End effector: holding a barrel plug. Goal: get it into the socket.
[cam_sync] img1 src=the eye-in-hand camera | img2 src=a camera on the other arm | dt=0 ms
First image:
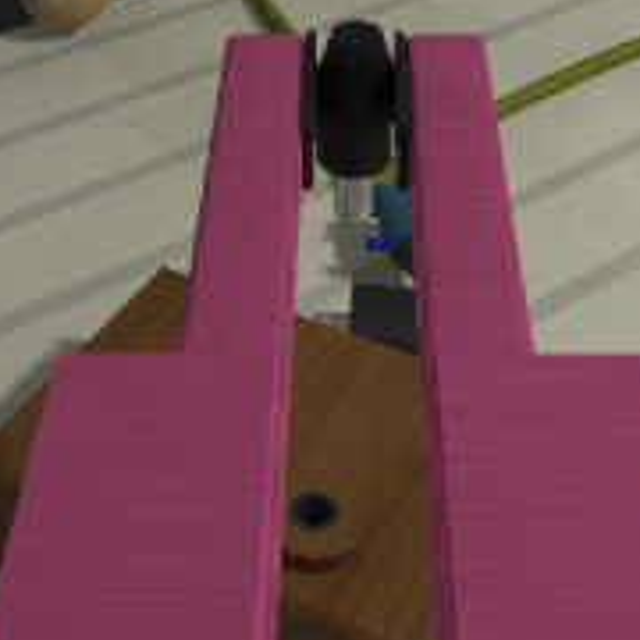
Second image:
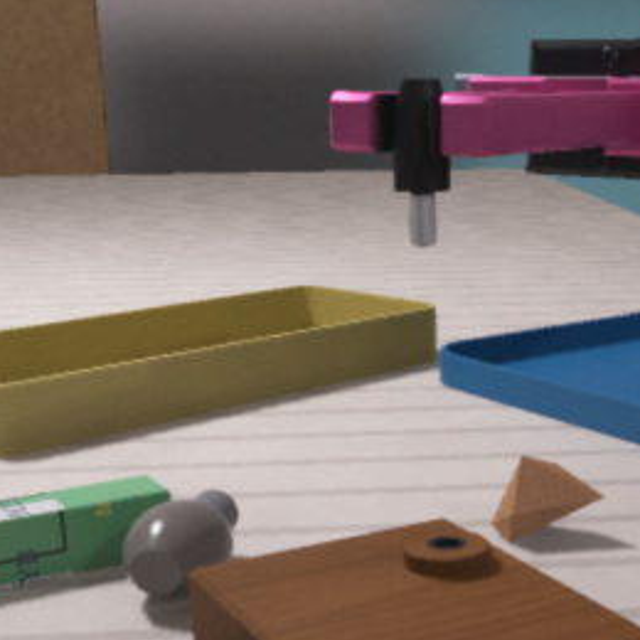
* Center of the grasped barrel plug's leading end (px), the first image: [352, 216]
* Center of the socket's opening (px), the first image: [314, 511]
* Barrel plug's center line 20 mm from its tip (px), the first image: [355, 105]
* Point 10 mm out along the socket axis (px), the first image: [315, 469]
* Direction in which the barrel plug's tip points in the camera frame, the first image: [-0.02, 0.89, 0.46]
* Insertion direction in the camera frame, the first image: [-0.02, 0.89, 0.46]
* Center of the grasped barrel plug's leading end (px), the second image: [423, 245]
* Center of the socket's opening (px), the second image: [446, 543]
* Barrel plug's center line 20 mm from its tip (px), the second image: [421, 143]
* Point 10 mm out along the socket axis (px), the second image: [446, 499]
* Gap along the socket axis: 63.1 mm
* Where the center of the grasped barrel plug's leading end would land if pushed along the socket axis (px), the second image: [427, 538]
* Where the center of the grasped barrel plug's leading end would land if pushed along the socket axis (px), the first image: [345, 514]

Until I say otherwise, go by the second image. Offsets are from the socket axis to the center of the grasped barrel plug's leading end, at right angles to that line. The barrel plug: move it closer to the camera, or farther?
Closer

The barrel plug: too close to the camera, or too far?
Too far

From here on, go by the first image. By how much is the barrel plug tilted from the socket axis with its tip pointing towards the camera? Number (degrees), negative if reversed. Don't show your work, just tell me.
0.0

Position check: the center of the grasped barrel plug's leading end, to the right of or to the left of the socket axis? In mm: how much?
5.3 mm right

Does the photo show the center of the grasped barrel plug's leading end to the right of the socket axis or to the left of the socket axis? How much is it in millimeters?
5.3 mm right
